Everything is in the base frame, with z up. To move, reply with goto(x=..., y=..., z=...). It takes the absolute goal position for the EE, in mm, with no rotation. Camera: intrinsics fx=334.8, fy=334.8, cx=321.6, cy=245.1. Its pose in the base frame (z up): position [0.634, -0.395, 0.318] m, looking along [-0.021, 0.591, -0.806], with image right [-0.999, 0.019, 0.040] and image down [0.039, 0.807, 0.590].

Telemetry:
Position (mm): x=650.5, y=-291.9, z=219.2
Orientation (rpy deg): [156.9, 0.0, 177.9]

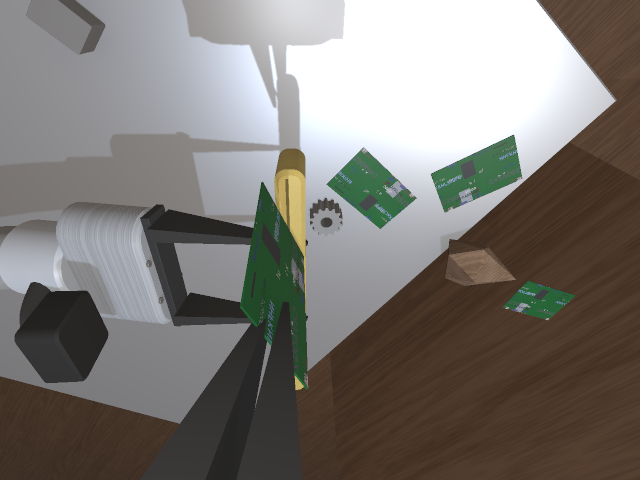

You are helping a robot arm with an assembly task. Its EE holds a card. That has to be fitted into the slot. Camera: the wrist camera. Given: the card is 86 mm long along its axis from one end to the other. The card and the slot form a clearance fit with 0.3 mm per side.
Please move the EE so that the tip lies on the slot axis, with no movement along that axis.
goto(x=648.6, y=-289.0, z=219.3)
